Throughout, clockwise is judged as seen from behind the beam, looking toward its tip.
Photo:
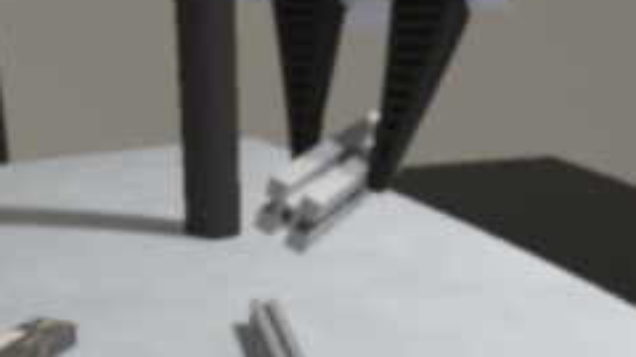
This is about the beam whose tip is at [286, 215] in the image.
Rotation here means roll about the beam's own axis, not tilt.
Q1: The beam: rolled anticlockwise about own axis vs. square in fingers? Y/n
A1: yes
